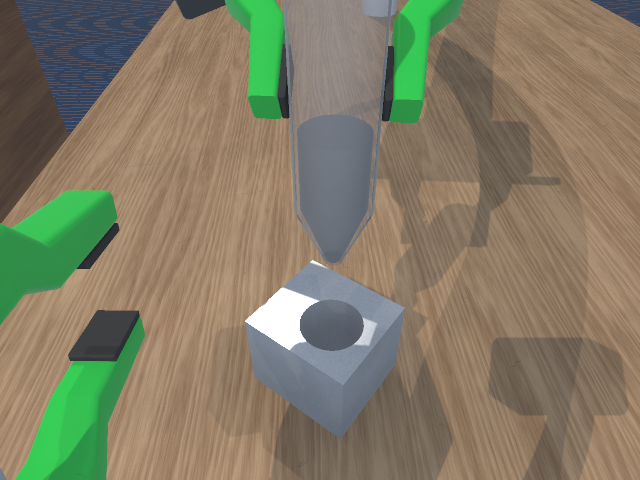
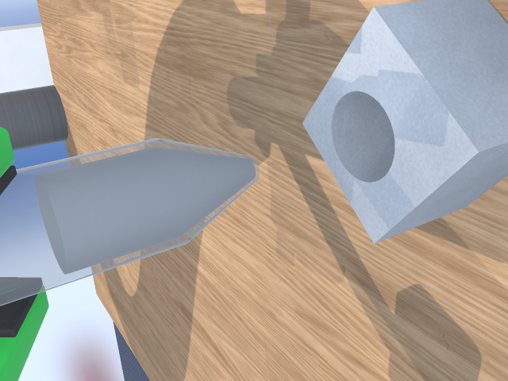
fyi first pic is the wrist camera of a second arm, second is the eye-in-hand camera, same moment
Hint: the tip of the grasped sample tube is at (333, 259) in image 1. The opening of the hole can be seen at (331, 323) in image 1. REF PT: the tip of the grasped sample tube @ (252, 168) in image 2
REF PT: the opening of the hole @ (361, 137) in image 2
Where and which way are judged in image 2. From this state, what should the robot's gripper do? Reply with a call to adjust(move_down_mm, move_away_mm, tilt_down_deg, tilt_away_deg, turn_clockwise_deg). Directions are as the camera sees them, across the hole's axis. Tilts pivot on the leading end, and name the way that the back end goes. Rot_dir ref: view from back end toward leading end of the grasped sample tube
adjust(-0.2, -0.1, 0, 0, 0)
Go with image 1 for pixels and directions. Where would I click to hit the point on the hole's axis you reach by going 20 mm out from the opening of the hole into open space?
(332, 286)
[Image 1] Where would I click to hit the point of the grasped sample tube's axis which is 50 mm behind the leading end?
(335, 113)
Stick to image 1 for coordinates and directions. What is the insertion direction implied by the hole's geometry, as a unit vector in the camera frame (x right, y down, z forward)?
[0.01, 0.76, 0.65]
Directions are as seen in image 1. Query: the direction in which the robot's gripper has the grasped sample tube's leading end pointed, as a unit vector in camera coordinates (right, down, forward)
[0.01, 0.76, 0.65]
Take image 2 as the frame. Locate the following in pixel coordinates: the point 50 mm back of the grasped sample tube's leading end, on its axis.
(22, 232)
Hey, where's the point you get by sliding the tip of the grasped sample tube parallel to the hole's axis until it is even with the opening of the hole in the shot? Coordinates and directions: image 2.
(360, 138)
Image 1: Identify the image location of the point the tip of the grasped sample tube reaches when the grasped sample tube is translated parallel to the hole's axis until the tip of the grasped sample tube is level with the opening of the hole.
(332, 323)
